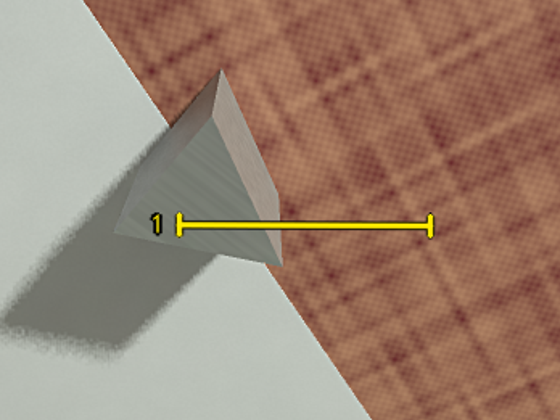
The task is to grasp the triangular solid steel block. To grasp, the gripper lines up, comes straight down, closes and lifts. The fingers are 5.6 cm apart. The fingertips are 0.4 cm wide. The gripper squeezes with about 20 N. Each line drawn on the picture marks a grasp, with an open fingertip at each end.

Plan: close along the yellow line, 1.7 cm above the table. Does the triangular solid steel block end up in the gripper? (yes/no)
no
